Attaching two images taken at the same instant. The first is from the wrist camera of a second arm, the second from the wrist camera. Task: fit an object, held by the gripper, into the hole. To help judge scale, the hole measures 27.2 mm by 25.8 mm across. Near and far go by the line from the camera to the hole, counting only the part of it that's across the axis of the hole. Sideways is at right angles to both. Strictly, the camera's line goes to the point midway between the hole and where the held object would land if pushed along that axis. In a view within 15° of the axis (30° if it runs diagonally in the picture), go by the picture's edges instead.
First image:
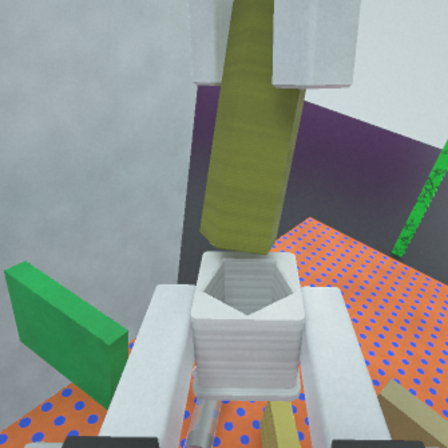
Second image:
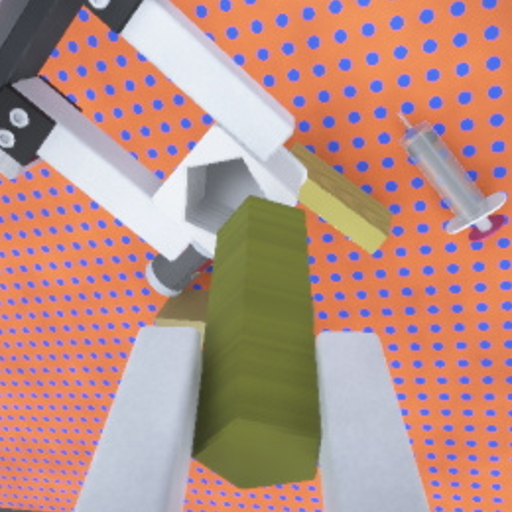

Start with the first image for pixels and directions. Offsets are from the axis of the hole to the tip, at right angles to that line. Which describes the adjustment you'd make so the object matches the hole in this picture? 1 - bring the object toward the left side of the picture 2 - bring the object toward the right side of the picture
2
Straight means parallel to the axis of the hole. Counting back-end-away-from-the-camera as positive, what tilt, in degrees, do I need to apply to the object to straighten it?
-16.4 degrees
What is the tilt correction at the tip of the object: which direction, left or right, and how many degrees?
Right, 9.5°
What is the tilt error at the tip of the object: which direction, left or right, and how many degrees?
Left, 9.5°
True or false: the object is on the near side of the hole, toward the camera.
False
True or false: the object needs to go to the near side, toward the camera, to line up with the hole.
True
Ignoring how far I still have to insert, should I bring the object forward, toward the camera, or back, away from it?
I should bring it forward.
